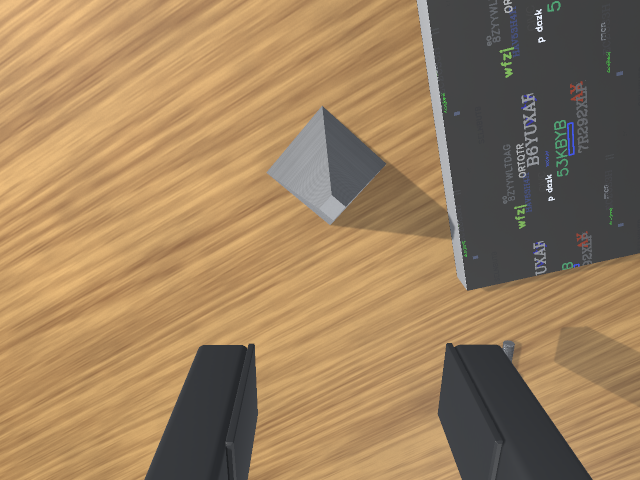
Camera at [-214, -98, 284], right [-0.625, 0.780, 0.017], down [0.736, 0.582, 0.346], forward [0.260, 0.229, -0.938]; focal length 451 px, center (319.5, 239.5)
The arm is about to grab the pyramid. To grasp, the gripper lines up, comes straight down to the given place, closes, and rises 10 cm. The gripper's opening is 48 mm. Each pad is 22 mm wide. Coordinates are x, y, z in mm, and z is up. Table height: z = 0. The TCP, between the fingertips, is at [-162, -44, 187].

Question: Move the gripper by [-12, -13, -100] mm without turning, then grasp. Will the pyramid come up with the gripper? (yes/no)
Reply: yes

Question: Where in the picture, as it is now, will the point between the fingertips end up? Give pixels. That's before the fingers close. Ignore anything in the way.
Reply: [326, 207]

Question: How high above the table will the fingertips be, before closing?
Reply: 87 mm
